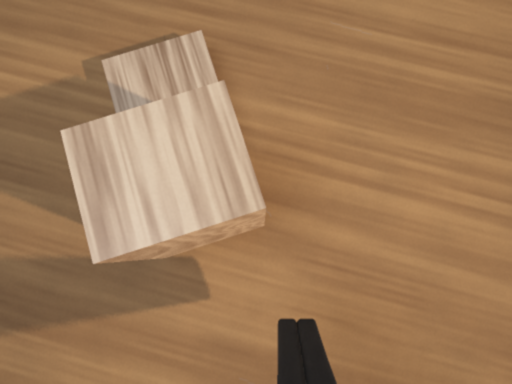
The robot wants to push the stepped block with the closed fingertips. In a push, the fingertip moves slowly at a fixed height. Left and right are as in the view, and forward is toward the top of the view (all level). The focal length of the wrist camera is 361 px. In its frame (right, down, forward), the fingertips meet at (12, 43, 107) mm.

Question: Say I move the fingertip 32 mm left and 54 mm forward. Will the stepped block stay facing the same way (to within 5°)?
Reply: No

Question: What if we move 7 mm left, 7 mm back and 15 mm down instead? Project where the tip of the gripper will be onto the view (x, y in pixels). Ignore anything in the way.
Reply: (271, 348)

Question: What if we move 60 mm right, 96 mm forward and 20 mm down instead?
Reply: (441, 65)

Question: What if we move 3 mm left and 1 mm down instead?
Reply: (284, 335)

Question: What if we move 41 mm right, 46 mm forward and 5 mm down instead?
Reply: (417, 186)

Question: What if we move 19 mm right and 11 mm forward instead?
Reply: (359, 297)

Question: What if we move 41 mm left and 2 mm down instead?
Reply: (158, 334)
